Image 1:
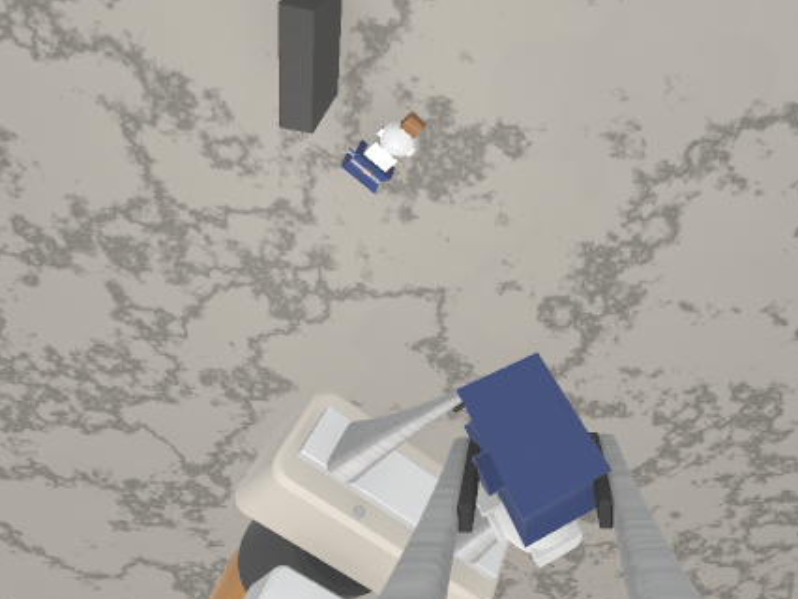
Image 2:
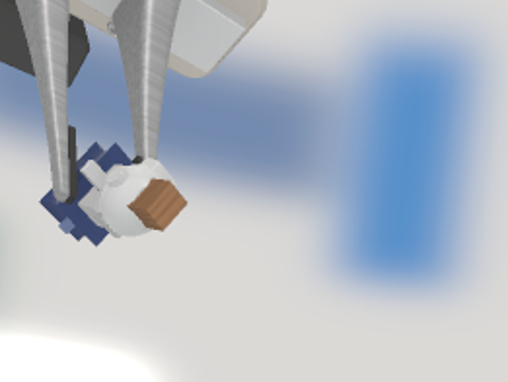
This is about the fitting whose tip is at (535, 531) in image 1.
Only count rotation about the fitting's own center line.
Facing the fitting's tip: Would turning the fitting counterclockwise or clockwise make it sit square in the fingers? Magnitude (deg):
27.0 deg counterclockwise
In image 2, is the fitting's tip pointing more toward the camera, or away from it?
toward
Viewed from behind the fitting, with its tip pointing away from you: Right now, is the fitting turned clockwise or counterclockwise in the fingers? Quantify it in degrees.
27.0 deg counterclockwise
